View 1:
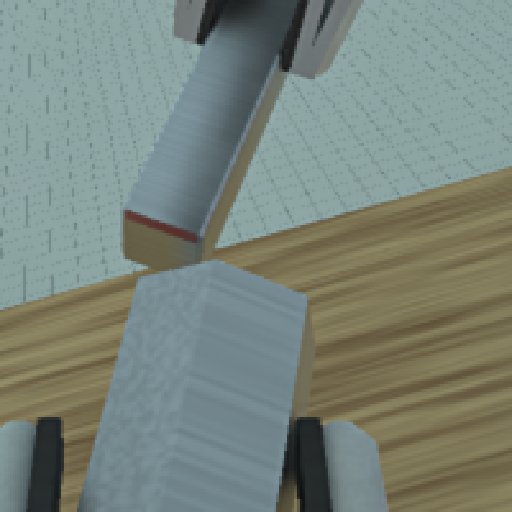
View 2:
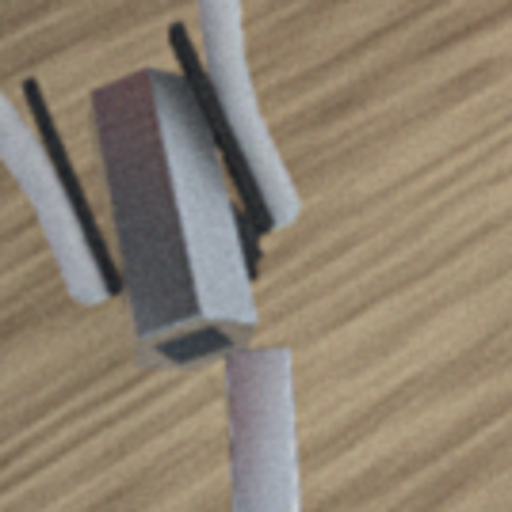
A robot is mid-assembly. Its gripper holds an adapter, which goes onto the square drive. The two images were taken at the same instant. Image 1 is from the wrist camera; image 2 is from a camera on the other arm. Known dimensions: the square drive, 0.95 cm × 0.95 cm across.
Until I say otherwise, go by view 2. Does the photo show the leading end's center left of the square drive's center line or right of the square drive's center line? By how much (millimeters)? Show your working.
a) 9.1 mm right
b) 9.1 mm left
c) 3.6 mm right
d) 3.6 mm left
Leading end at [195, 345], square drive at [257, 358]
Gap along the axis ≈ 3.1 mm
Pushed straight on, it lands at [195, 364]
Its miss has a component of 62.2 px left
Scale that way ≈ 6.82 px/mm
Offset = 62.2 / 6.82 = 9.1 mm
Final answer: b

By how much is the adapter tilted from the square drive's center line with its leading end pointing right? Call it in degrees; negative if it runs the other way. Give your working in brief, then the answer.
Leading end at [195, 345]
30 mm back along its center line: [158, 176]
If it were straight, that would be at [188, 171]
The difference has a component of 30.8 px left
At about 6.31 px/mm, that's 30.8 / 6.31 = 4.9 mm
Its rear end leans asin(4.9 / 30) = 9° that way, so its leading end points right
Final answer: 9

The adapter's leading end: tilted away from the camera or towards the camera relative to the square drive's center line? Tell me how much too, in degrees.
0°

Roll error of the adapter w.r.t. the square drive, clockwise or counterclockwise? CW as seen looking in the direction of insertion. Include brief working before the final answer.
Across its leading end, its midline runs from [137, 366] to [254, 324]
Matched to the square drive, that would run from [131, 358] to [258, 332]
So it's rolled about 20° clockwise
Final answer: clockwise
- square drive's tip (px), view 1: [159, 251]
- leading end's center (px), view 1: [228, 311]
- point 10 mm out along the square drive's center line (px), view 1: [122, 331]
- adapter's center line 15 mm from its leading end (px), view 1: [200, 451]
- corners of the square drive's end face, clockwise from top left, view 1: [124, 218], [195, 243], [193, 283], [125, 258]
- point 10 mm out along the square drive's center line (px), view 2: [254, 296]
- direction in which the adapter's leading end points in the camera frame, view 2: [0.21, 0.90, -0.38]
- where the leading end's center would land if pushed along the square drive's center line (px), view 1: [238, 286]

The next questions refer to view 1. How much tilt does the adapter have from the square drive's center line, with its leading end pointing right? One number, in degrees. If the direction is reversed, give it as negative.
-9

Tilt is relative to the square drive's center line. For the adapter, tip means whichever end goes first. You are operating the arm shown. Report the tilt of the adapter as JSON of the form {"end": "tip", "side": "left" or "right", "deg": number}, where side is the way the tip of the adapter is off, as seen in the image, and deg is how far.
{"end": "tip", "side": "left", "deg": 9}
